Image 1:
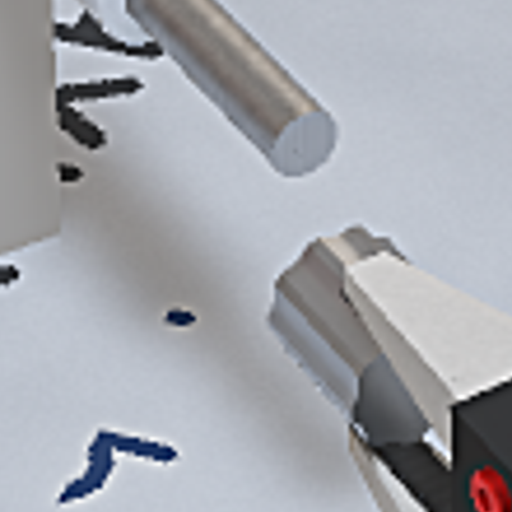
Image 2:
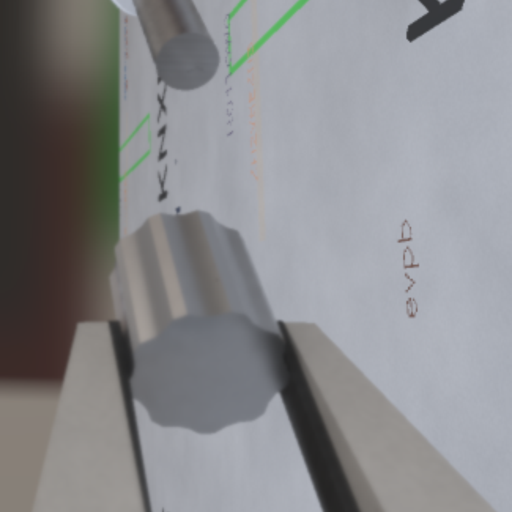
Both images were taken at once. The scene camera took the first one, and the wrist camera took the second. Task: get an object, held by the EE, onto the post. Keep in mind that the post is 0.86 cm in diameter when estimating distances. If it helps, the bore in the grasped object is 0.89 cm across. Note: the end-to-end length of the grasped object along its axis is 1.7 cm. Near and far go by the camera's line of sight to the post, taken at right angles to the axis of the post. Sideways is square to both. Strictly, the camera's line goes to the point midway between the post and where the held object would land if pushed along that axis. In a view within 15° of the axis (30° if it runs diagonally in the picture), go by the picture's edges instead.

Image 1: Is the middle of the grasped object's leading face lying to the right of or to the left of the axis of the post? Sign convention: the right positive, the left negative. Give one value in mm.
-8.8

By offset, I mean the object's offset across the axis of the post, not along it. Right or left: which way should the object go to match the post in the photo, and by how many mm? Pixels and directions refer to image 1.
Right, 8.8 mm

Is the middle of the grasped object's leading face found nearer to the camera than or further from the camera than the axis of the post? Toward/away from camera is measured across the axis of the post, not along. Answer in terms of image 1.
Nearer
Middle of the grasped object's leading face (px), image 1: [330, 289]
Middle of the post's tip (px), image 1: [305, 144]
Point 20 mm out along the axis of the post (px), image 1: [398, 241]
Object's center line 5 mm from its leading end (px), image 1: [355, 315]
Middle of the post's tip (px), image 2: [187, 62]
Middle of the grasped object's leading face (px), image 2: [178, 266]
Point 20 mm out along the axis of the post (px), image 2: [218, 133]
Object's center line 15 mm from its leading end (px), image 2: [203, 358]
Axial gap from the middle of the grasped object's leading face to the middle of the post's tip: 27.8 mm
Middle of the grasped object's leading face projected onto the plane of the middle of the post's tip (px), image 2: [145, 146]
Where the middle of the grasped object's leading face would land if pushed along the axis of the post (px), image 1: [202, 150]

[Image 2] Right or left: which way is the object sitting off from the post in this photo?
left

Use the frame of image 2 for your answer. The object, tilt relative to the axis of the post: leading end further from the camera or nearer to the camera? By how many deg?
0°
